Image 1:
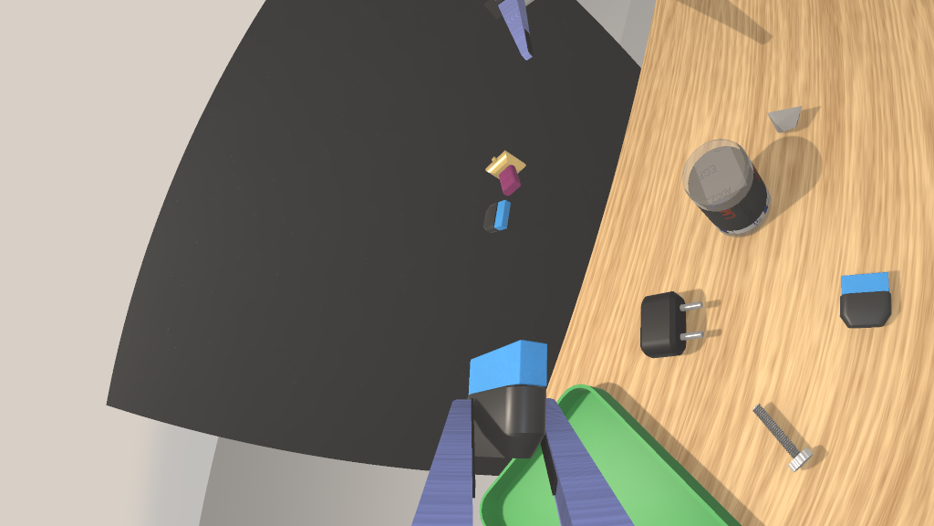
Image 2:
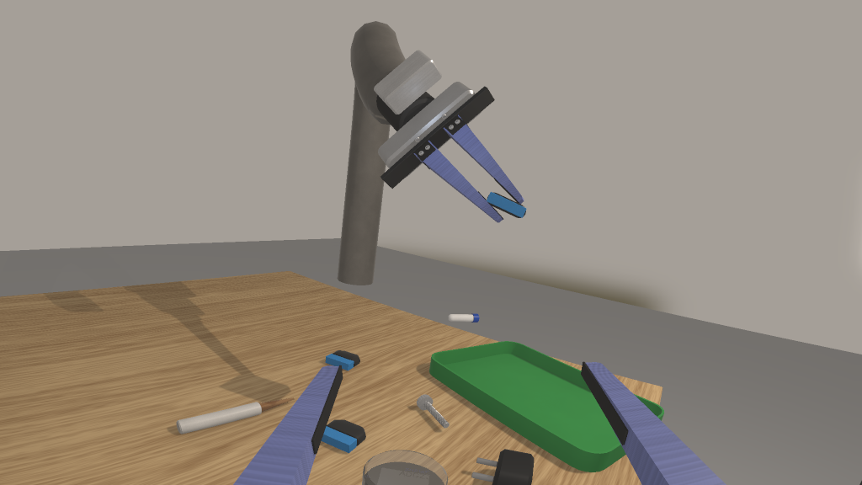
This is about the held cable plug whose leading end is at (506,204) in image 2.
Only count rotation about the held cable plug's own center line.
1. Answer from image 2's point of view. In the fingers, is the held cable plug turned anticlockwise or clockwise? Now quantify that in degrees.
anticlockwise, 24°
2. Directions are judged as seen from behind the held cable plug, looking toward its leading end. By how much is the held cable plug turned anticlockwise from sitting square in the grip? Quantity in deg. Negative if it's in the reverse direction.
-24
